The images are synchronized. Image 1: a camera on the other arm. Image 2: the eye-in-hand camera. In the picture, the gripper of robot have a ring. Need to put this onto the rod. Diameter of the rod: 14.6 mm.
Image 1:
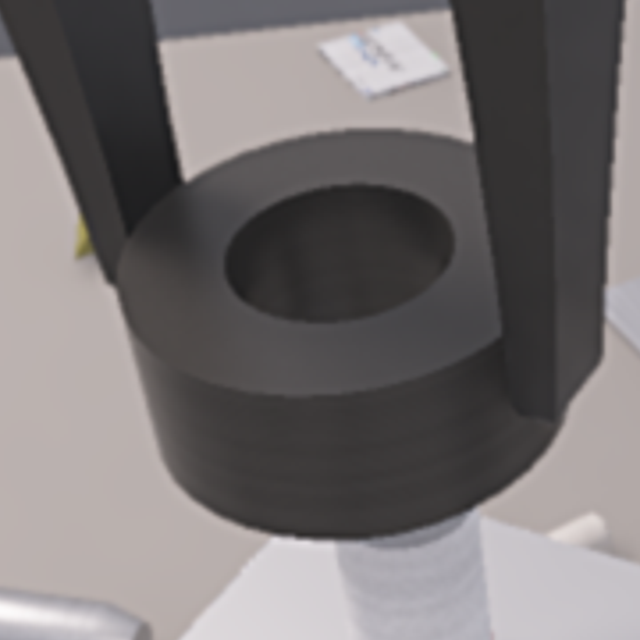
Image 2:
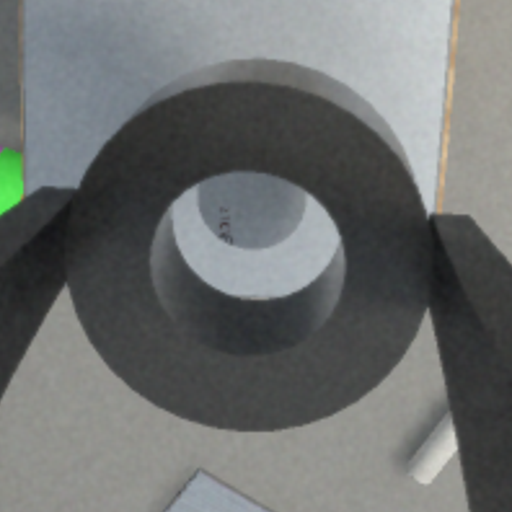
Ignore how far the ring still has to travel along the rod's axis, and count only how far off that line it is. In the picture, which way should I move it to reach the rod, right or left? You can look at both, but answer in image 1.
right
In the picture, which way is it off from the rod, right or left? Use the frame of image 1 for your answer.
left
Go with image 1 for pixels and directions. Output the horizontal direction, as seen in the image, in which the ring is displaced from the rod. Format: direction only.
left
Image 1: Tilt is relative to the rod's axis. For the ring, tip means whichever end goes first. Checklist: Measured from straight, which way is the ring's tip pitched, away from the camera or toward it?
The tip is pitched 2.3° away from the camera.
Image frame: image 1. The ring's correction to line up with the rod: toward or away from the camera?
Away
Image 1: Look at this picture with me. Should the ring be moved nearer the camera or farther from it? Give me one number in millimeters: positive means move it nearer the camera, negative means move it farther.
-0.7 mm
